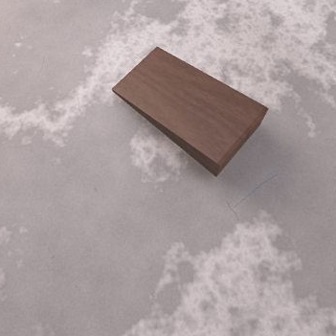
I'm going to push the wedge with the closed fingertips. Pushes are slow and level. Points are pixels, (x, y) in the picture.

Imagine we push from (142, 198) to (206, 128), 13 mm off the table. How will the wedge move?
It slides, and turns counterclockwise by about 10° (seen from above).
